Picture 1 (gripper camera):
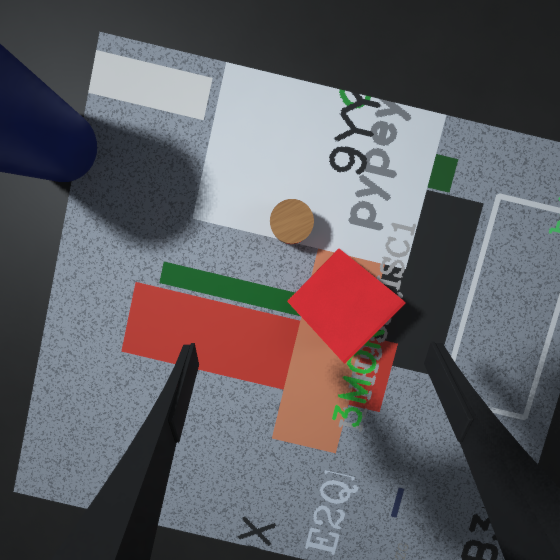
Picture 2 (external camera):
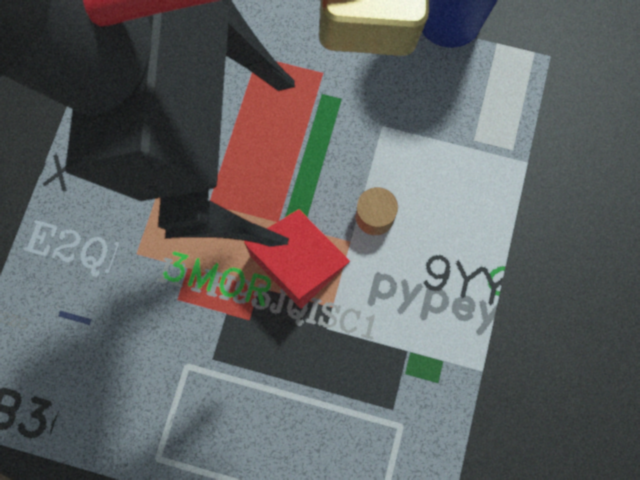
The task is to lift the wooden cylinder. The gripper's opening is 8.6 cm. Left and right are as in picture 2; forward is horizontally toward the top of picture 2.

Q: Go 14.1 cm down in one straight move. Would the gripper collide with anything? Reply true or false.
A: true
